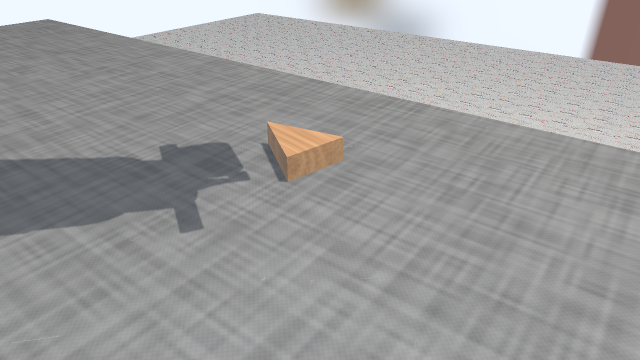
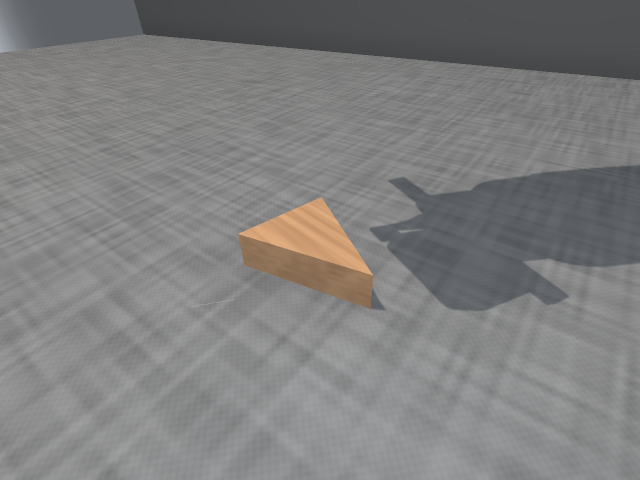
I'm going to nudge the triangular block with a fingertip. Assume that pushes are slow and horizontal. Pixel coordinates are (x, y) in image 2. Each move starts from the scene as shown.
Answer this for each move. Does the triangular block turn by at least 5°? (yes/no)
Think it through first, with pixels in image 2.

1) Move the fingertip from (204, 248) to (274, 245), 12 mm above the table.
Center of mass: (309, 247)
Looking along the push, its line passes 1 mm right of the center of mass.
That leaves almost no lever to turn it.
Answer: no

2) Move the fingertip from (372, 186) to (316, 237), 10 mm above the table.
Center of mass: (309, 247)
Looking along the push, its line passes 1 mm right of the center of mass.
The fingertip meets that side 39° from head-on, so it slides along it, and the force ends up right of the center of mass.
That turns it counterclockwise.
Answer: yes

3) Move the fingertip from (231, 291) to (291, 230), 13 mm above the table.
Center of mass: (309, 247)
Looking along the push, its line passes 11 mm left of the center of mass.
Pushing on the left turns it clockwise.
Answer: yes
